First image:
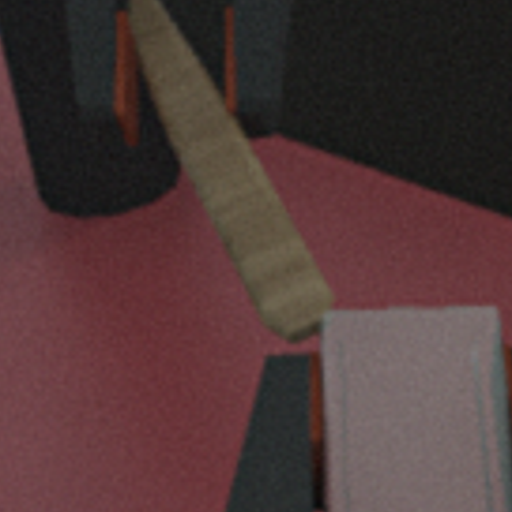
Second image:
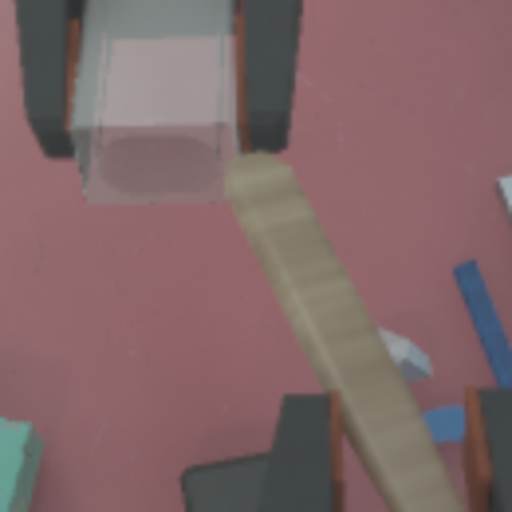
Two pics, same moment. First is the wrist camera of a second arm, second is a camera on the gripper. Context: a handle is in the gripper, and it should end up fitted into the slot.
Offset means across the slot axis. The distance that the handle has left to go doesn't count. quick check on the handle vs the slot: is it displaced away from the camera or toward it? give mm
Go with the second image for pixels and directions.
toward the camera, 3.3 mm

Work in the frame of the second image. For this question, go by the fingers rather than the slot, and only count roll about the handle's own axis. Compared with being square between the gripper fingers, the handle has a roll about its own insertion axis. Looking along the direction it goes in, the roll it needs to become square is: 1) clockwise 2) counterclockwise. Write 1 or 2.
2

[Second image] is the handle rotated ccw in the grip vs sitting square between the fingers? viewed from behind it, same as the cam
no

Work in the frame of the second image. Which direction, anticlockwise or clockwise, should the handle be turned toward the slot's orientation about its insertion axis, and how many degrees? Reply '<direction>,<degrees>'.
anticlockwise,9

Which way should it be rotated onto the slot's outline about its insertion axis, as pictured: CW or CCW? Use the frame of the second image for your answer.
CCW

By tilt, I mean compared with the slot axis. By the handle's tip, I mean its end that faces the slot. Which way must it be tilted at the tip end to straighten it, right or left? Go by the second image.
right

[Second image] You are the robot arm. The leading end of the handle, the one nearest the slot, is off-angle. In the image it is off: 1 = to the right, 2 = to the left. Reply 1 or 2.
2

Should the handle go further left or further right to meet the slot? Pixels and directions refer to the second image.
left
